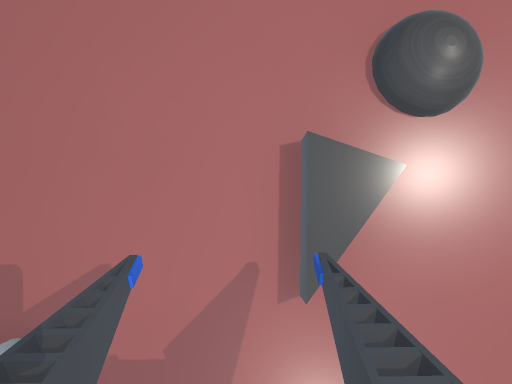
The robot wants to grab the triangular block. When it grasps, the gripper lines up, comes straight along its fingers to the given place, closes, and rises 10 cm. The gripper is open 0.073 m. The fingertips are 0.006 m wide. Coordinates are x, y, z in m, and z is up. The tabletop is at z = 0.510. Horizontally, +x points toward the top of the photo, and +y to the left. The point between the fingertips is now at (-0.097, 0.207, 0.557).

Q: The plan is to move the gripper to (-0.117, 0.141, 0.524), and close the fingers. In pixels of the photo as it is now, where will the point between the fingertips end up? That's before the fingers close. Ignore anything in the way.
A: (358, 291)

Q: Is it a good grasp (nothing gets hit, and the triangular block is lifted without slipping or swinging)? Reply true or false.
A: true

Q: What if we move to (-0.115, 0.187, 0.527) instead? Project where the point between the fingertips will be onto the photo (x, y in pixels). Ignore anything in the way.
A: (270, 290)

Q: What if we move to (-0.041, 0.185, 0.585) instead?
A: (283, 110)

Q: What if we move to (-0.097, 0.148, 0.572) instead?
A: (377, 263)

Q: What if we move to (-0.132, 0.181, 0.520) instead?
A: (282, 320)
